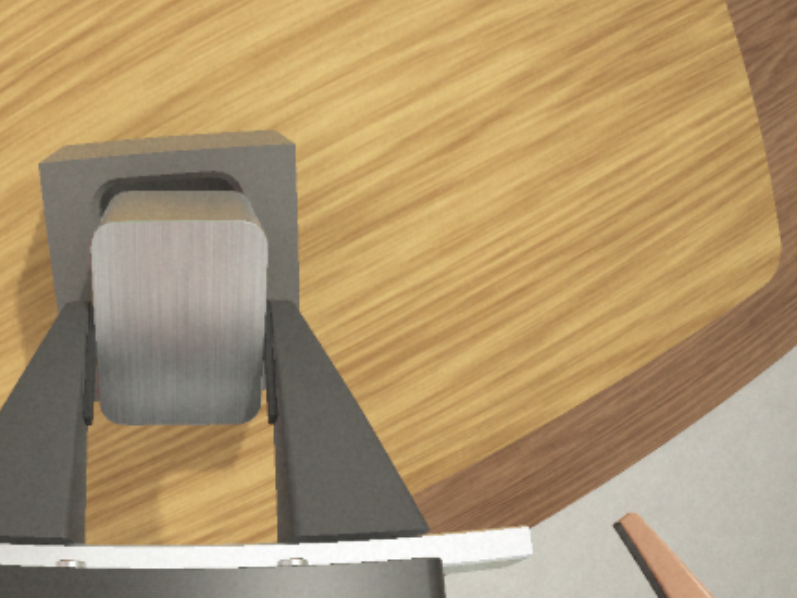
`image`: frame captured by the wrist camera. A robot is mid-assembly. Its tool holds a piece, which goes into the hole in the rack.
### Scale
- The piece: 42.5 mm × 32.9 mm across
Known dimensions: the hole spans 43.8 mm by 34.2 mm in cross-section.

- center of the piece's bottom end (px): [179, 280]
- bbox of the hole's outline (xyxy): [96, 177, 243, 351]
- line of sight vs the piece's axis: 18°
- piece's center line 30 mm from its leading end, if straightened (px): [179, 327]
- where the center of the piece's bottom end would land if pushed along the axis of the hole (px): [179, 263]
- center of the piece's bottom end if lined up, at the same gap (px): [172, 284]
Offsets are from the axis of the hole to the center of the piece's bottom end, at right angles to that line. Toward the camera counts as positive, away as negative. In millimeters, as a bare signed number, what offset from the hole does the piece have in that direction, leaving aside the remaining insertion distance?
1
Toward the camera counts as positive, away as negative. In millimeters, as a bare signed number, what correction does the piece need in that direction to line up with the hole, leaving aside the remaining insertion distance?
-1
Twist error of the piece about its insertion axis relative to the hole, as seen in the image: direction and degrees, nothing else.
clockwise 4°
